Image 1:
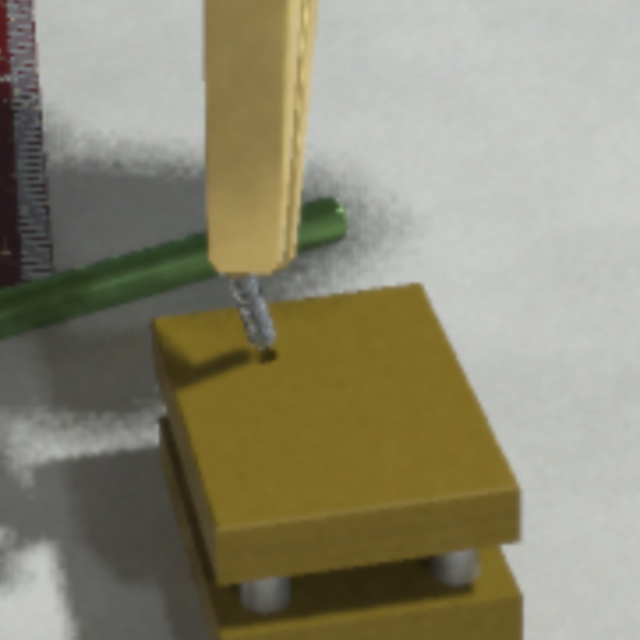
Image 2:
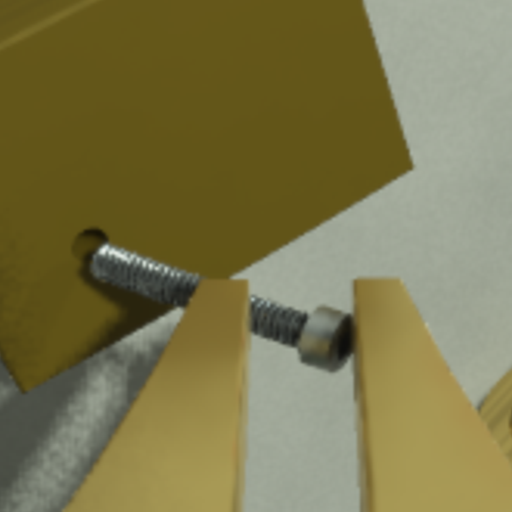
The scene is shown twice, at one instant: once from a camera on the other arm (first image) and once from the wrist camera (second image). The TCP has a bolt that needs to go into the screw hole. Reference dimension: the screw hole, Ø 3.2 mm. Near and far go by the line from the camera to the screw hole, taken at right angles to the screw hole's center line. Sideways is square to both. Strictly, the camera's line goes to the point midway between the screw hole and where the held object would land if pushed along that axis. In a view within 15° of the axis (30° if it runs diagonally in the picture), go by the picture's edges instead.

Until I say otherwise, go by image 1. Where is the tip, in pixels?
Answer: (261, 336)

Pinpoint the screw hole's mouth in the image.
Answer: (263, 355)

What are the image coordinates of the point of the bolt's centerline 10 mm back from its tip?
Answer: (248, 296)

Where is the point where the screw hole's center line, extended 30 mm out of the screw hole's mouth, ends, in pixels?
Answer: (249, 108)

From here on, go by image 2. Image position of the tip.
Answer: (101, 260)

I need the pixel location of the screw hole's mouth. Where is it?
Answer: (90, 245)

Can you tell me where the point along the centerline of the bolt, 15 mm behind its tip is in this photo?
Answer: (267, 319)

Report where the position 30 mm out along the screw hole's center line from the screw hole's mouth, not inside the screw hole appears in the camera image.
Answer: (263, 459)

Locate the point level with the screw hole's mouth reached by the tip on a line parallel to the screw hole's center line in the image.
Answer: (90, 246)

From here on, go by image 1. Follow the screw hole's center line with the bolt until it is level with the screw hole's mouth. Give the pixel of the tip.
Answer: (262, 355)

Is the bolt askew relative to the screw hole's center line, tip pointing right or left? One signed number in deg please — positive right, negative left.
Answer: 6.3

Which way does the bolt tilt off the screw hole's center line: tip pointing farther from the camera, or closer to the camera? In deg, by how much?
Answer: 32.6 degrees farther

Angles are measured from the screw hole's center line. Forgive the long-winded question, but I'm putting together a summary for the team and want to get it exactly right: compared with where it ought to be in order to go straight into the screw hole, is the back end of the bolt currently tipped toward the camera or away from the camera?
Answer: Toward

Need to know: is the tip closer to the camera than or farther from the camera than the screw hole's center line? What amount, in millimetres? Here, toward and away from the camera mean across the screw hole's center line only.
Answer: 0.0 mm
